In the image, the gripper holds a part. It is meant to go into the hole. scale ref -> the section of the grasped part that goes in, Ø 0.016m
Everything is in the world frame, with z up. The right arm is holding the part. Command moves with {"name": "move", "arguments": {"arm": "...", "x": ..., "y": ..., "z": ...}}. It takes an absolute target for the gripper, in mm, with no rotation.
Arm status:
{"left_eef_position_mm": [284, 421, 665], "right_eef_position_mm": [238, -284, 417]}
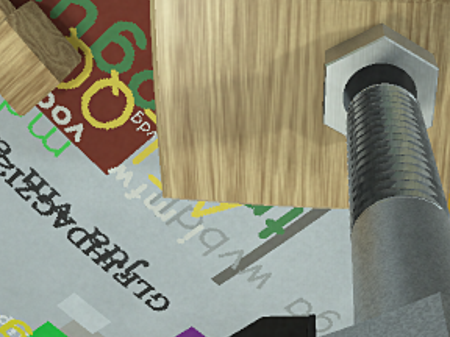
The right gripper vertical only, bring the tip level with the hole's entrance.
{"name": "move", "arguments": {"arm": "right", "x": 238, "y": -284, "z": 408}}

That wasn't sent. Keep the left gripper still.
{"name": "move", "arguments": {"arm": "left", "x": 284, "y": 421, "z": 665}}
